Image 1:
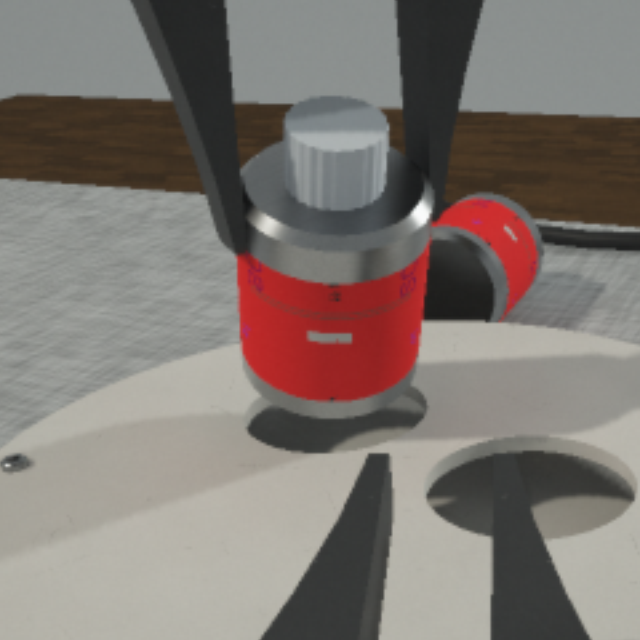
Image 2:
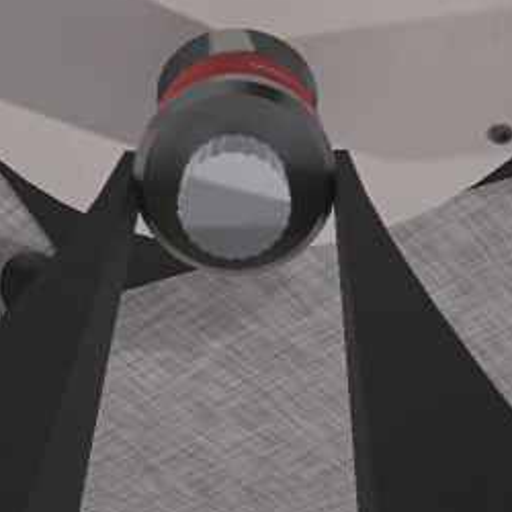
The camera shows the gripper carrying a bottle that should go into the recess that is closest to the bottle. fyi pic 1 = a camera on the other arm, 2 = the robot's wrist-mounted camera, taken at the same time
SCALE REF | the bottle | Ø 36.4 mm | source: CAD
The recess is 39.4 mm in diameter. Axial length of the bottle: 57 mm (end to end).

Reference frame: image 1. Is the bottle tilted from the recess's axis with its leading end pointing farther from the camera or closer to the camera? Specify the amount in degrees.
20° farther
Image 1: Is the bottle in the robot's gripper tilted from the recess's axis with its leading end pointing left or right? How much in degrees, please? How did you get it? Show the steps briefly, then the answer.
Leading end at [330, 363]
50 mm back along its center line: [335, 156]
If it were straight, that would be at [305, 120]
The difference has a component of 25.4 px right
At about 5.46 px/mm, that's 25.4 / 5.46 = 4.7 mm
Its rear end leans asin(4.7 / 50) = 5° that way, so its leading end points left
Answer: 5° left
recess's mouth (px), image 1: [335, 410]
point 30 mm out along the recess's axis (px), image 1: [322, 276]
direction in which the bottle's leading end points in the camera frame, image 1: [-0.08, 0.68, 0.73]
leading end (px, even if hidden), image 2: [236, 127]
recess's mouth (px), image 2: [236, 101]
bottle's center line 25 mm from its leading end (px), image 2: [235, 155]
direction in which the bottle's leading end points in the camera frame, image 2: [0.02, -0.25, 0.97]
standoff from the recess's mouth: 10.8 mm
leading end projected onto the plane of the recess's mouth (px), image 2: [237, 102]
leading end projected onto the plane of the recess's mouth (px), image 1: [334, 410]
